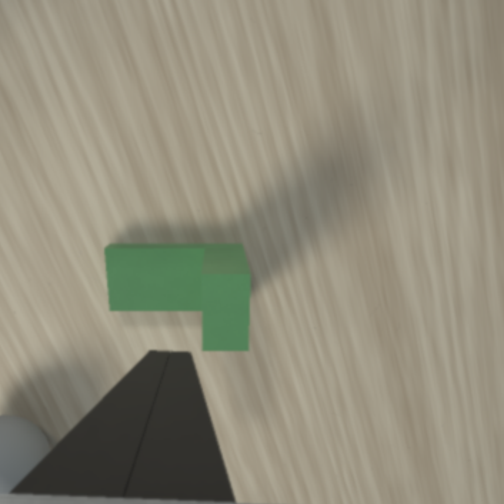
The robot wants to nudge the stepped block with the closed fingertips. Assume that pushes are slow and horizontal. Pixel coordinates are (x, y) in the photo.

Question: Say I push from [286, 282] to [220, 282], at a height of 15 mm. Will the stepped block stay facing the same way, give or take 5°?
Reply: Yes
